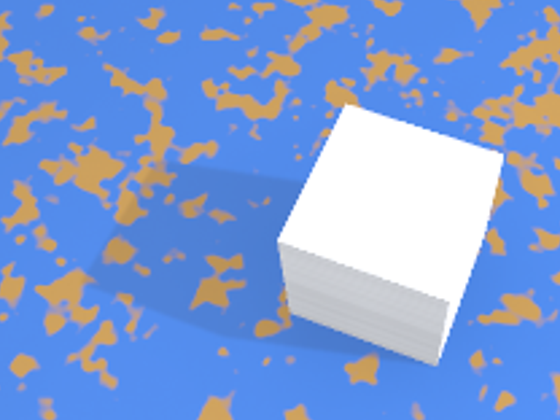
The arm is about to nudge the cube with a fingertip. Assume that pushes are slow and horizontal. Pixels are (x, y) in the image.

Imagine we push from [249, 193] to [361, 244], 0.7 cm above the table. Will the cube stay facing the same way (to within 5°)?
Yes
